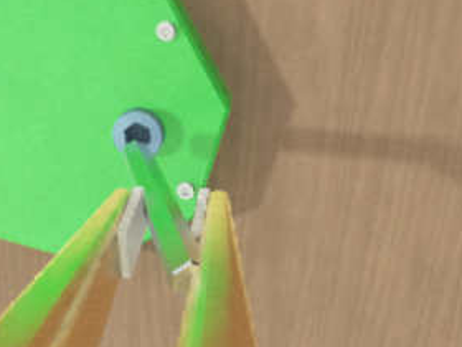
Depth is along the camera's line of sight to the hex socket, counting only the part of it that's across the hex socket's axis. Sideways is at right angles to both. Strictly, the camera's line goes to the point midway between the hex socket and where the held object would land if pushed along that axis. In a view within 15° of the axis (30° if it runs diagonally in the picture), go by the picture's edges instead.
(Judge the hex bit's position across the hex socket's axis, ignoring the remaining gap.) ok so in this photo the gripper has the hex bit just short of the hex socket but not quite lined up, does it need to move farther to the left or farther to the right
farther to the left

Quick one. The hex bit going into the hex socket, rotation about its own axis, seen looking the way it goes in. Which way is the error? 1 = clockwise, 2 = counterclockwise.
1

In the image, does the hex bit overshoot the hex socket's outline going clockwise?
Yes.

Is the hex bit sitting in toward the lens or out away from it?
out

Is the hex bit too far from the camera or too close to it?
Too far from the camera, by 2.0 mm.

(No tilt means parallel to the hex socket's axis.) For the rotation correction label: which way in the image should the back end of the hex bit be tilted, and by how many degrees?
Left, 15°
